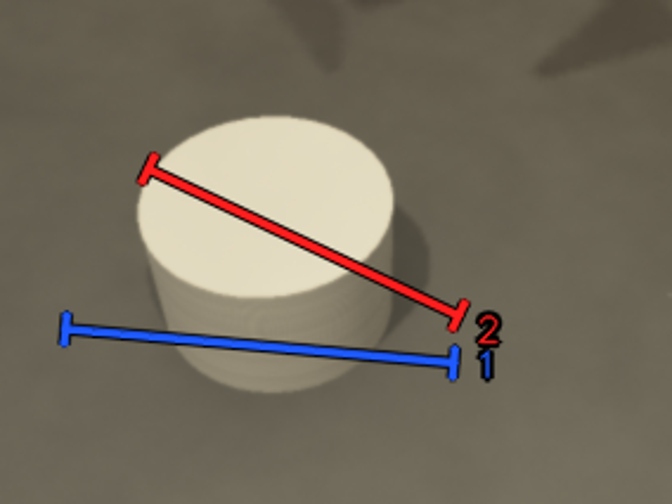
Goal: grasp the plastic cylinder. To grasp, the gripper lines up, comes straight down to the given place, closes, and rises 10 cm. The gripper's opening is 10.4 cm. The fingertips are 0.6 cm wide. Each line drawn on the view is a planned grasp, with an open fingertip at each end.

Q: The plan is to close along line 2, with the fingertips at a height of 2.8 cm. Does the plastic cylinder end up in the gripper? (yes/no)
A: yes
